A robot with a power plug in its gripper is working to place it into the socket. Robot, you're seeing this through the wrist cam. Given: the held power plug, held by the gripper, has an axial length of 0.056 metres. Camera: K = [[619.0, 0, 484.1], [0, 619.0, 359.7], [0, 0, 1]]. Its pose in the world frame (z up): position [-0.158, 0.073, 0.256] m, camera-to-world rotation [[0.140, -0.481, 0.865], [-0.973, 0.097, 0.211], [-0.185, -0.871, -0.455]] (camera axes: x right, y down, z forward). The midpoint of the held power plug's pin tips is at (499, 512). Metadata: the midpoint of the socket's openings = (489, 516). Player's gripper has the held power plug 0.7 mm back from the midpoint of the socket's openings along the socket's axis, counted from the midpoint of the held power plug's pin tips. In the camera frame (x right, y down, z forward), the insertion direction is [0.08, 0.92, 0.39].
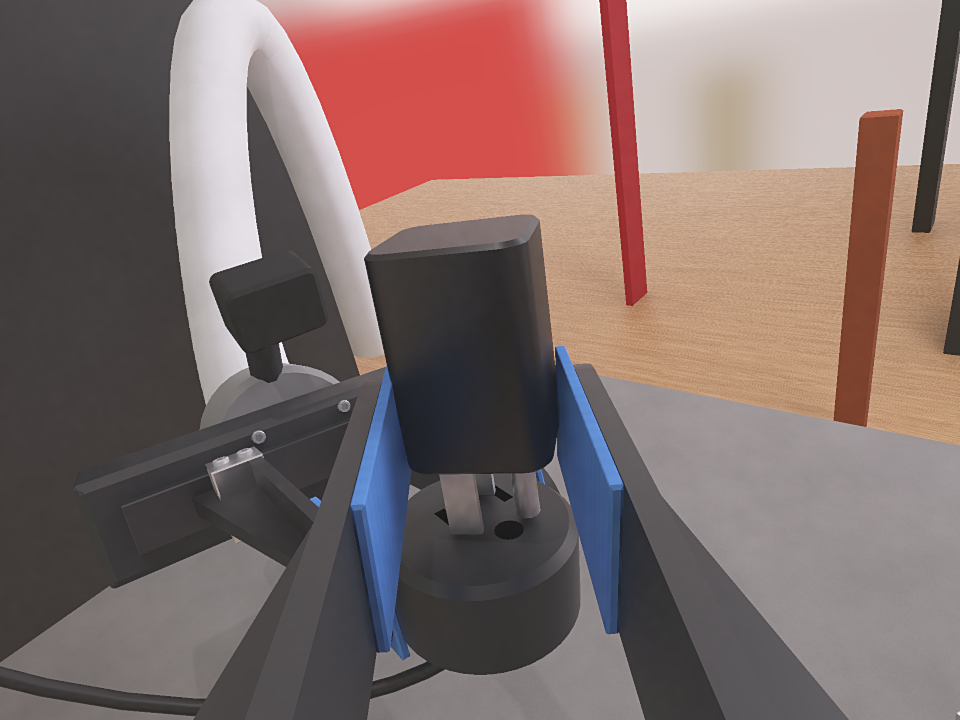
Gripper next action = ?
Swing the power plug's tail end 3° to the right, pivoting on its tip. Twist it 41° clockwise, as seen from its tail end. Move the power plug 2 mm to the left. Then slide it straight in.

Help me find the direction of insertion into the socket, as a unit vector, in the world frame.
[-0.09, 0.09, -0.99]

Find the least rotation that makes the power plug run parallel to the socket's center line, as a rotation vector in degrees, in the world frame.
[3, -1, 0]

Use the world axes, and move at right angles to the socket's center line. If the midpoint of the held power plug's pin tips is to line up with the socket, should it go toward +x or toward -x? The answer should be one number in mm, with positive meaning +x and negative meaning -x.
0

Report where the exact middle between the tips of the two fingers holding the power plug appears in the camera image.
(480, 409)

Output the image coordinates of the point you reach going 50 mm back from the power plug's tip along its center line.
(460, 268)

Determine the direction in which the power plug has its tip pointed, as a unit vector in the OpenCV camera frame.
[0.14, 0.92, 0.37]

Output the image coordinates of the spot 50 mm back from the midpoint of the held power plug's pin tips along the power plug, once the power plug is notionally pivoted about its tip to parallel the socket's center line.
(477, 267)

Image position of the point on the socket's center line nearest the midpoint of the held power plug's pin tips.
(489, 513)

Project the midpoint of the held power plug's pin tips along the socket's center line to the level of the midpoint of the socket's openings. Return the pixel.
(499, 515)
